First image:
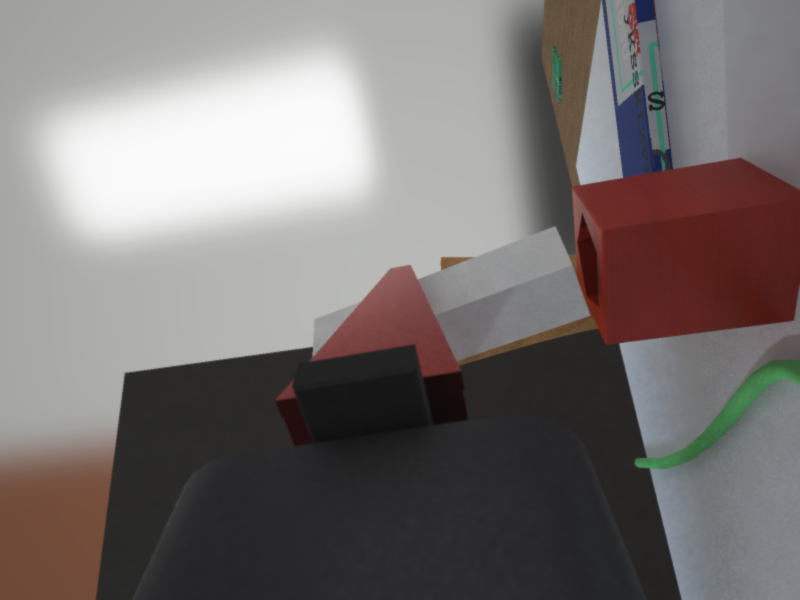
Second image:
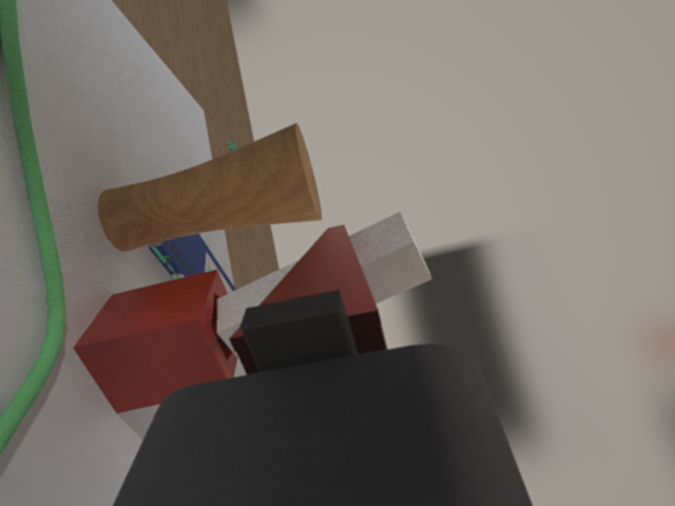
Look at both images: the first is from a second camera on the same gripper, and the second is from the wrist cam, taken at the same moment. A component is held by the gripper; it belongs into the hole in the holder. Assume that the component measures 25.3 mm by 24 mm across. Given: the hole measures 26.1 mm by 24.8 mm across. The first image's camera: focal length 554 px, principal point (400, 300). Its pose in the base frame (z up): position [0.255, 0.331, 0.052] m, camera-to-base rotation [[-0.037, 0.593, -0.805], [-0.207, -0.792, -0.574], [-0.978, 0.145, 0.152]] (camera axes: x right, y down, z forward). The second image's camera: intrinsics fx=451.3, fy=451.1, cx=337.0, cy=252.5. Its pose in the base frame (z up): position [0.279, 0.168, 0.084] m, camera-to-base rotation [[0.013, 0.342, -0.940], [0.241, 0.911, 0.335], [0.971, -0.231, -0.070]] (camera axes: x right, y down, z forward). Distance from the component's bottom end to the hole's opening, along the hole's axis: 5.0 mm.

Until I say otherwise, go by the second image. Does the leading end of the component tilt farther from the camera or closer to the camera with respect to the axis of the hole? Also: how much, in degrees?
farther, 8°

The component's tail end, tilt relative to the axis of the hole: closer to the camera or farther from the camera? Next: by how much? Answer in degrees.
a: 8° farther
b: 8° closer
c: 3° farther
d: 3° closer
b

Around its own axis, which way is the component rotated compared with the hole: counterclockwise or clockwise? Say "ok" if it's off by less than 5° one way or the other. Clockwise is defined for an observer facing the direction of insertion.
ok

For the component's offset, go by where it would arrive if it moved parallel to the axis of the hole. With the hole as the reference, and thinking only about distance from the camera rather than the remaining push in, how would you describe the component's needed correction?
Further from the camera

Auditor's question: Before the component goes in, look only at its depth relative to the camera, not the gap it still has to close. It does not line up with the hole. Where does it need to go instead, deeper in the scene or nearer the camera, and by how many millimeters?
Deeper in the scene, 3.7 mm

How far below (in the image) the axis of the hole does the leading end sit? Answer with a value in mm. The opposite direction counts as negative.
+2.2

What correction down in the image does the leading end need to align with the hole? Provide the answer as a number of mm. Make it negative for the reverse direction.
-2.2

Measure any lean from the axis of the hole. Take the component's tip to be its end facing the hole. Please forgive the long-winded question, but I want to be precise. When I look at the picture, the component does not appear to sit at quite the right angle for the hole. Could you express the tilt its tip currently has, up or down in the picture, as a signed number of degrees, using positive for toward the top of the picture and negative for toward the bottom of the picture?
-11°
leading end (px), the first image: (572, 272)
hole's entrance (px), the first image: (587, 262)
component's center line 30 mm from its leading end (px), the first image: (468, 310)
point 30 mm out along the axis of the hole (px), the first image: (478, 278)
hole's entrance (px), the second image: (224, 326)
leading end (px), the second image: (234, 329)
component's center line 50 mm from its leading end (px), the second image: (354, 274)
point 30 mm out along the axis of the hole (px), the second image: (299, 308)
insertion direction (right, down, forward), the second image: [-0.97, 0.23, 0.07]
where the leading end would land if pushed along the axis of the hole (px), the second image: (222, 332)
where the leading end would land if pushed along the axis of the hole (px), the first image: (591, 269)

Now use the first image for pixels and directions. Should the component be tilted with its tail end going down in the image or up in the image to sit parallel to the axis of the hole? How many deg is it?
up, 12°

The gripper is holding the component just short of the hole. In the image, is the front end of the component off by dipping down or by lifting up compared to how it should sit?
up

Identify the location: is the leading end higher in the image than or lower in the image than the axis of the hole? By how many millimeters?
lower, 2.1 mm
